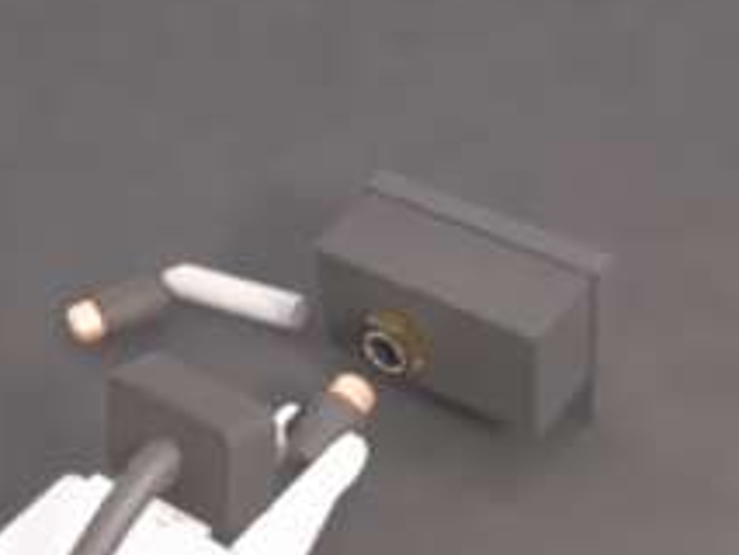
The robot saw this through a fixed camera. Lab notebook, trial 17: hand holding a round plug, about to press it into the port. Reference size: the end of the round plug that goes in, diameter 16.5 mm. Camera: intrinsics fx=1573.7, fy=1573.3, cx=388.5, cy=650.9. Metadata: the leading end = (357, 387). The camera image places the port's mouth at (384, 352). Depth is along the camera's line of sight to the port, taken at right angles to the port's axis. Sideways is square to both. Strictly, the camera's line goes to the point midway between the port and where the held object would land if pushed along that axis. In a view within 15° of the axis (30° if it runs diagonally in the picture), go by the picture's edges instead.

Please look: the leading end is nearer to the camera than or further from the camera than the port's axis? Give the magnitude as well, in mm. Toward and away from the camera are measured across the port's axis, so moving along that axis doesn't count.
Can't tell exactly from this view: somewhere between 1.0 mm nearer and 9.0 mm further. A closer look or another angle would help.
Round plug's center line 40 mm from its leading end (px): (309, 457)
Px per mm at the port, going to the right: 2.5
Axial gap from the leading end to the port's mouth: 19.2 mm
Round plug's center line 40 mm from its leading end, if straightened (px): (297, 452)
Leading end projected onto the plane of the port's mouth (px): (385, 358)
